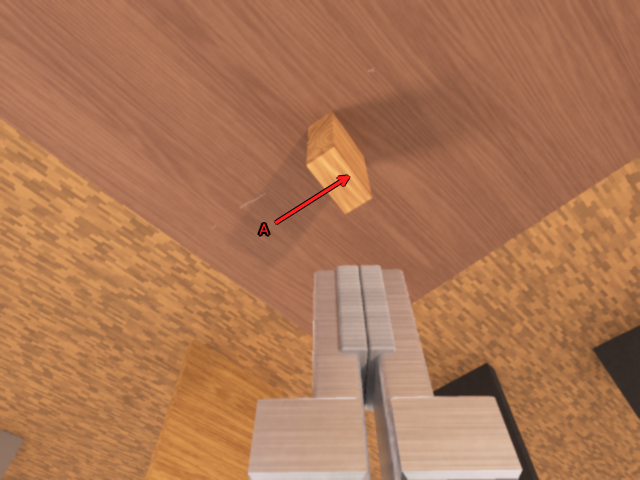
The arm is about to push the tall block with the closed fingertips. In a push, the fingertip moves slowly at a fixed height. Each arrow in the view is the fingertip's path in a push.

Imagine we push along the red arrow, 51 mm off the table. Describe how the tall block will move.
It starts to tip over.

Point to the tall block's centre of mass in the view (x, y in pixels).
(338, 160)
